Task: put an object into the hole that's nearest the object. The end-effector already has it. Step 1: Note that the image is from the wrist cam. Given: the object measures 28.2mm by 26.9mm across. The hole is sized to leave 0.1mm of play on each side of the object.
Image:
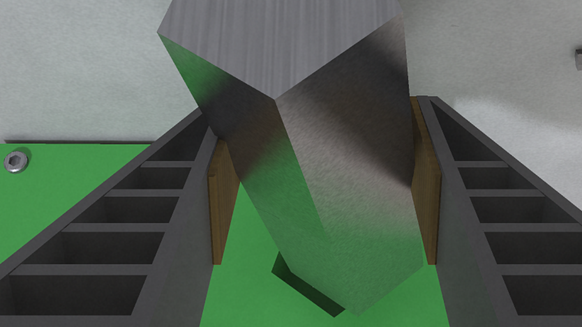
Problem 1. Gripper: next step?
Tilt the object's back end 8.7 degrees to the right, pivoting on its leading end. Shift the object 5 mm to the left and 3 mm away from the viewer. Then slide it straight in.
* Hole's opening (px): [333, 253]
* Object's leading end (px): [356, 248]
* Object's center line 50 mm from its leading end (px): [324, 141]
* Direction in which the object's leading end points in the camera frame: [0.14, 0.48, 0.87]
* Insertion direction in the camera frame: [-0.01, 0.48, 0.88]
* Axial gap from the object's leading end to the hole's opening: 12 mm
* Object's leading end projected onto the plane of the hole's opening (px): [353, 265]
